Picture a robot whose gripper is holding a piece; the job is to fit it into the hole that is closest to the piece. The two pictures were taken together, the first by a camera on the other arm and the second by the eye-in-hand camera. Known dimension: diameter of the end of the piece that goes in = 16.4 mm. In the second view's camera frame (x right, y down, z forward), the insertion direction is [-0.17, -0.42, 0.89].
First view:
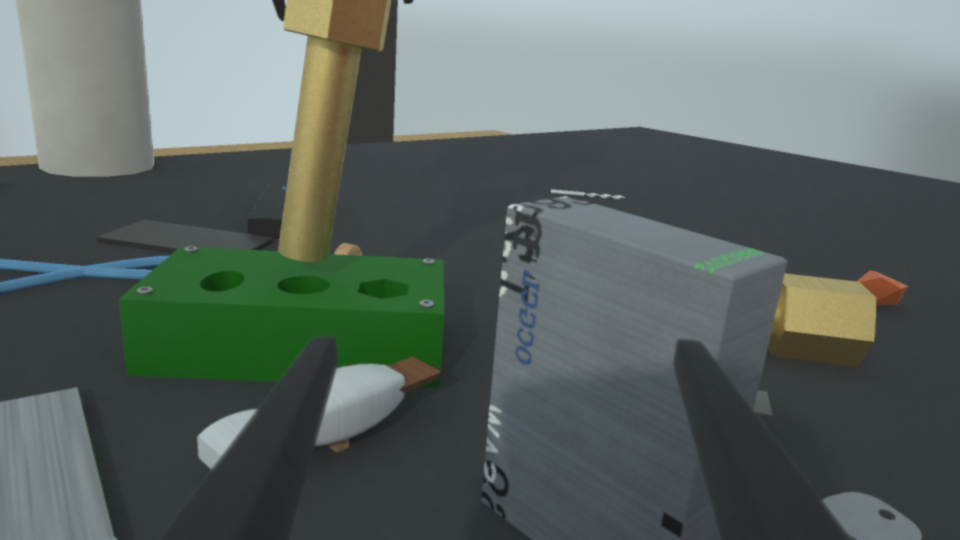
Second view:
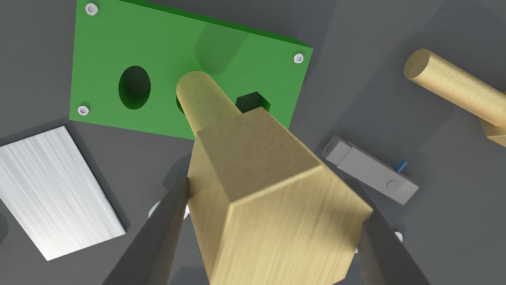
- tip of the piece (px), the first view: [303, 253]
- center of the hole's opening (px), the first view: [303, 284]
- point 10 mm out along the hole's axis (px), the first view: [303, 255]
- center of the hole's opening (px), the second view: [195, 99]
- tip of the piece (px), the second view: [196, 90]
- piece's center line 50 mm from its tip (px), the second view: [226, 137]
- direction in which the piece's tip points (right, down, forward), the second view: [-0.31, -0.40, 0.86]
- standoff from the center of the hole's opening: 8.5 mm
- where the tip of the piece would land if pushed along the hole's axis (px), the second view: [195, 84]
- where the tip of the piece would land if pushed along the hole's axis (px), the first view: [303, 277]

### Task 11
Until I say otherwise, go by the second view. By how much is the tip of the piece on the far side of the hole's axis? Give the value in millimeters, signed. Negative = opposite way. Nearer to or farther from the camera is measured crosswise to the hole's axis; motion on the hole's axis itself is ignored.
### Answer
-6.8

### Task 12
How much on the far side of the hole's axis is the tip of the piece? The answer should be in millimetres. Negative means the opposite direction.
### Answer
-6.8

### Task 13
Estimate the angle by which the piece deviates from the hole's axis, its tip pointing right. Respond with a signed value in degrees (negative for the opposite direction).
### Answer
-8

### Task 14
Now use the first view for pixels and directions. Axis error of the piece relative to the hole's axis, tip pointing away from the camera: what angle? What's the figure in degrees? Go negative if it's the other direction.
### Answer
-1
